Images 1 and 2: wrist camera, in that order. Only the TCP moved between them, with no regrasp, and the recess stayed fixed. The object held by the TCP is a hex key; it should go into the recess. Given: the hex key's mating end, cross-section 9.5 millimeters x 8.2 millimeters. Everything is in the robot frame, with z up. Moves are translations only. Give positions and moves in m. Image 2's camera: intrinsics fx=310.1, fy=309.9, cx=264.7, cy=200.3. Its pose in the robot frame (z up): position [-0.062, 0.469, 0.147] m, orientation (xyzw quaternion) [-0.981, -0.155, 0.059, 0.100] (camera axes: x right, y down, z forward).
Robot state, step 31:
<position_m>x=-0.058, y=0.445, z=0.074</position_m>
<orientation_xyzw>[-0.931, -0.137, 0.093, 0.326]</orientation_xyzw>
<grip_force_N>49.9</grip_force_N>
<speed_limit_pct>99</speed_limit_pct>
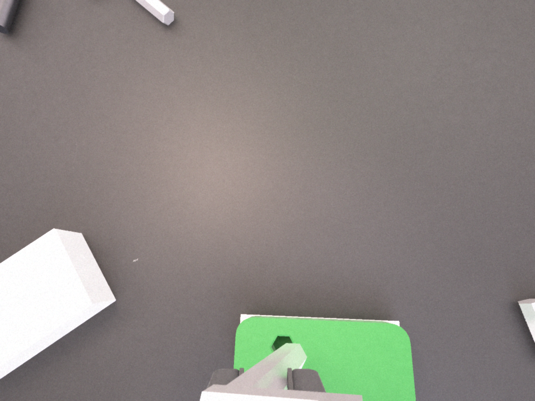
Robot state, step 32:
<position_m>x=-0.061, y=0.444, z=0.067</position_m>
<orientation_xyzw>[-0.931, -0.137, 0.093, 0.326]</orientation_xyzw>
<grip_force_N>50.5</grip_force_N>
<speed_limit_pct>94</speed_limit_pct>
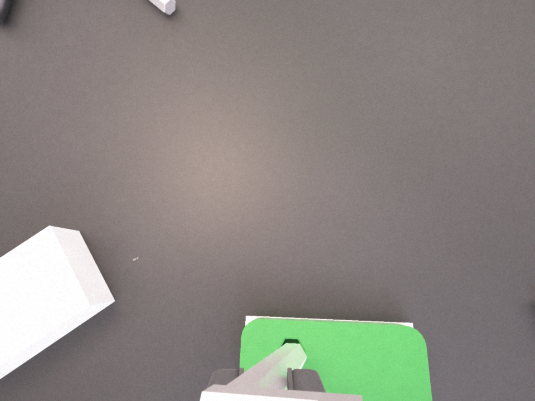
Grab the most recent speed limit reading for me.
94%
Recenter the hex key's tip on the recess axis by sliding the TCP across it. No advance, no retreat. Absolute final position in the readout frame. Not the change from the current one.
x=-0.061, y=0.443, z=0.067
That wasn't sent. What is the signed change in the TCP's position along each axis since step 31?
x=-0.003, y=-0.001, z=-0.007
